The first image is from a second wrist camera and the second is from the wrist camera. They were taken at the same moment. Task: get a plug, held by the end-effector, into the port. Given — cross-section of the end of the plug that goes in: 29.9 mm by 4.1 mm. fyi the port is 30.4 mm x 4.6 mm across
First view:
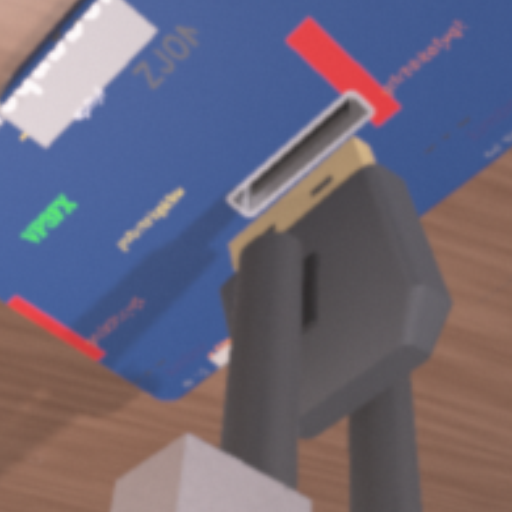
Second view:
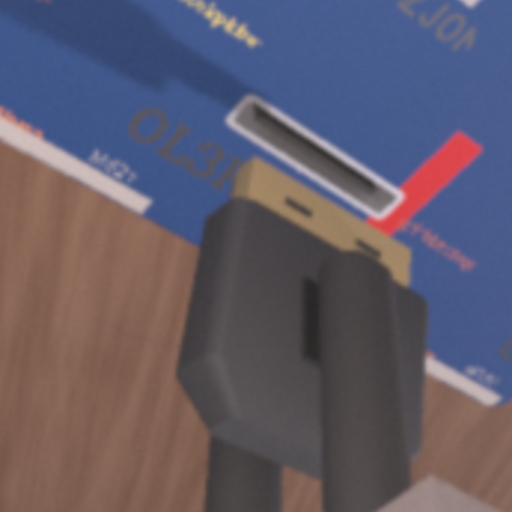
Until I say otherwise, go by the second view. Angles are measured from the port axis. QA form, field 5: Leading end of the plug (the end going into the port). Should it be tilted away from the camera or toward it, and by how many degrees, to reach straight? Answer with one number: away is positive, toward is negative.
13°

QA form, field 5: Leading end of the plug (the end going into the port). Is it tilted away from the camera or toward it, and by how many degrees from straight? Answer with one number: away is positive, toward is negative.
-13°

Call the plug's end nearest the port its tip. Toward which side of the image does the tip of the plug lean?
Right

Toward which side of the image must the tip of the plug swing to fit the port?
Left

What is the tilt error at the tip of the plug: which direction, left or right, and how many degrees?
Right, 13°
